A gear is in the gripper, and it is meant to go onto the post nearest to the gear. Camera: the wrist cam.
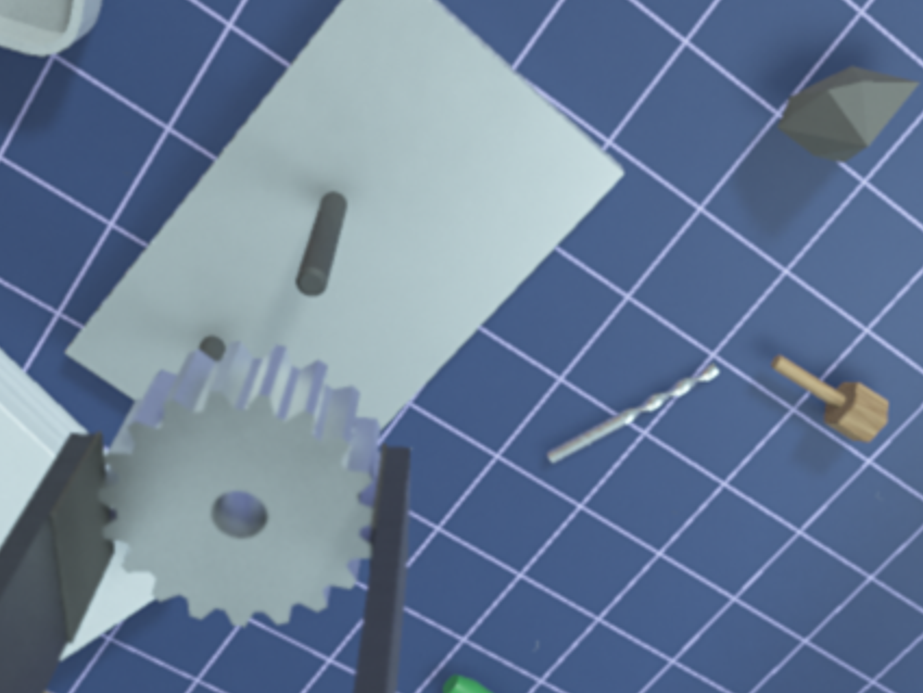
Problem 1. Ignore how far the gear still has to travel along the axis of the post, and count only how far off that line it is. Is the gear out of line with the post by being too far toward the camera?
Yes
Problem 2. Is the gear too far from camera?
No
